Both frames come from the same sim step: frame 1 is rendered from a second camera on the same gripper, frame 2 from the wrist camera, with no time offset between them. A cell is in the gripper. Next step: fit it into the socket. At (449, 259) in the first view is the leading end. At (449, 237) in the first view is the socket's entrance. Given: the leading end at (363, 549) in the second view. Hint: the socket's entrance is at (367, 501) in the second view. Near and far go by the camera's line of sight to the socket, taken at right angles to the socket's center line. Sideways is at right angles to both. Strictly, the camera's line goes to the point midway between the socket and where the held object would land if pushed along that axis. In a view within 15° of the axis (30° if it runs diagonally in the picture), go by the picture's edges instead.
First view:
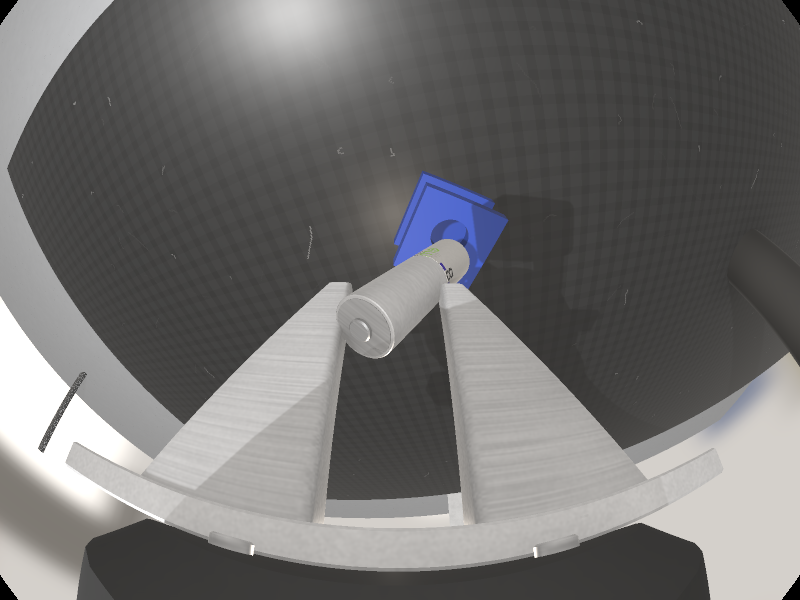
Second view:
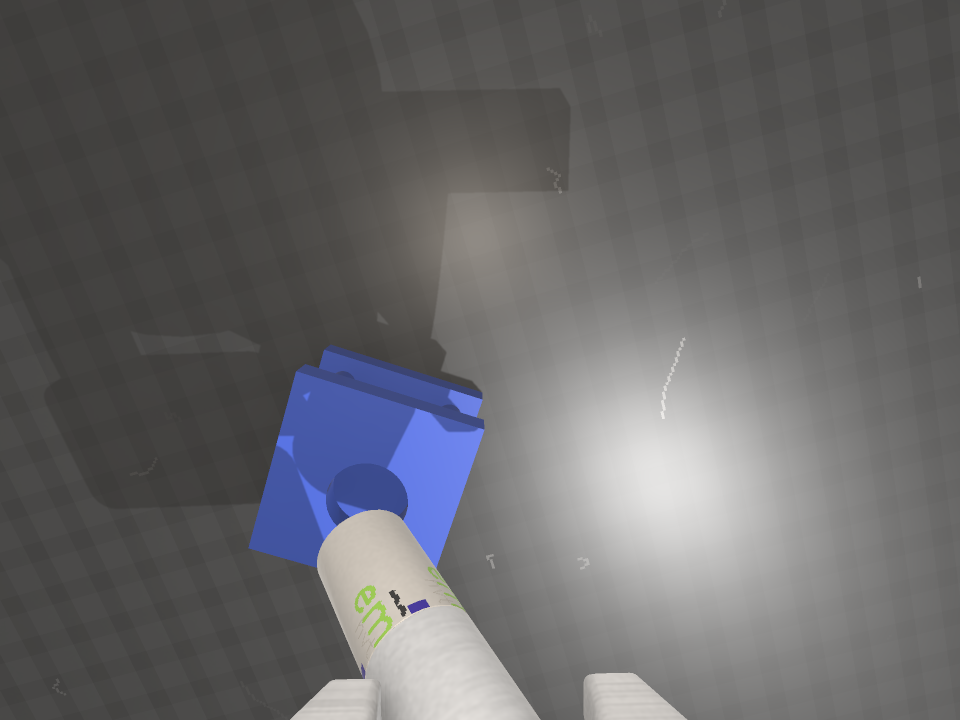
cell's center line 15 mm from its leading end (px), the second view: (402, 619)
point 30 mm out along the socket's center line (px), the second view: (325, 607)
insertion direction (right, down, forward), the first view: [0.00, -0.61, 0.79]
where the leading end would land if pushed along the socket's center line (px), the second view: (380, 499)
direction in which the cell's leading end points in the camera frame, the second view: [-0.49, -0.34, 0.80]
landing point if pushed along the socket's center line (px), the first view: (443, 237)
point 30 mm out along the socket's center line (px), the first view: (463, 281)
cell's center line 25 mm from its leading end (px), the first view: (417, 285)
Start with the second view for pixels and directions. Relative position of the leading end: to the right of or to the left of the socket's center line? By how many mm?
right, 2.2 mm
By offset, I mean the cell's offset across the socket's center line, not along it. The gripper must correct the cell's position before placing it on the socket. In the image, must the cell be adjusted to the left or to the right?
To the left
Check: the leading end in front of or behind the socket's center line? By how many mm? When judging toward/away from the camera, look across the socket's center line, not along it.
in front, 1.2 mm
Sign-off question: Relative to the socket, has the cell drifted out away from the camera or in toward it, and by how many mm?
In toward the camera, 1.2 mm
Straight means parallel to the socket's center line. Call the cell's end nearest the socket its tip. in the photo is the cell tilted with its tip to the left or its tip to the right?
left
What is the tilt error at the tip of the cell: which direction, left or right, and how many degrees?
Left, 31°
